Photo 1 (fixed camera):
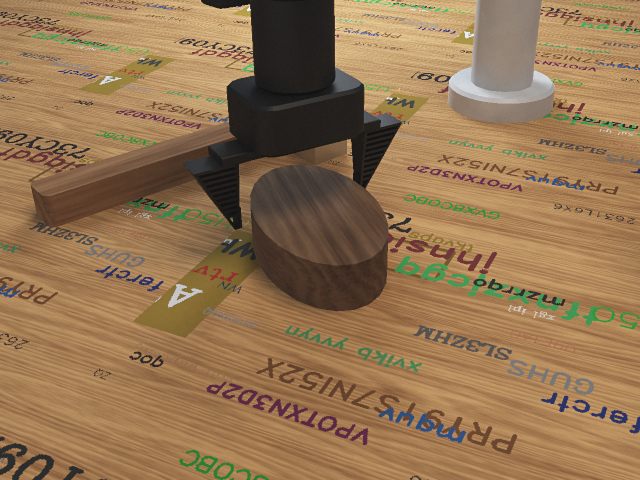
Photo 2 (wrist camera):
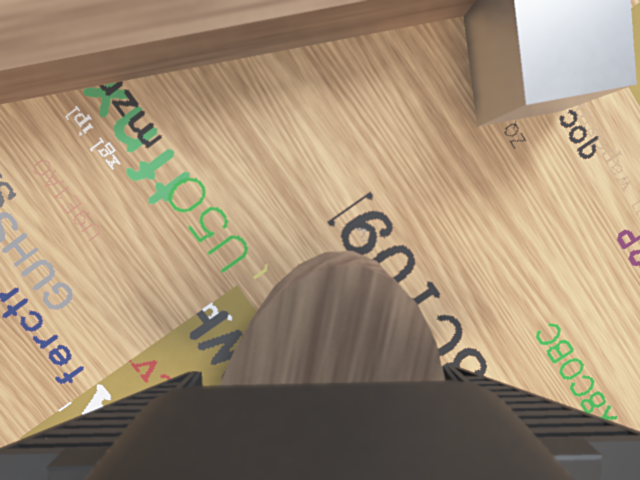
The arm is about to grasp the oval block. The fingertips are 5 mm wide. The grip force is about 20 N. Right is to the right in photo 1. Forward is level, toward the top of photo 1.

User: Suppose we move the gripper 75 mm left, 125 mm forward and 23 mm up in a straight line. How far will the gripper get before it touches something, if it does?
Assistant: All the way
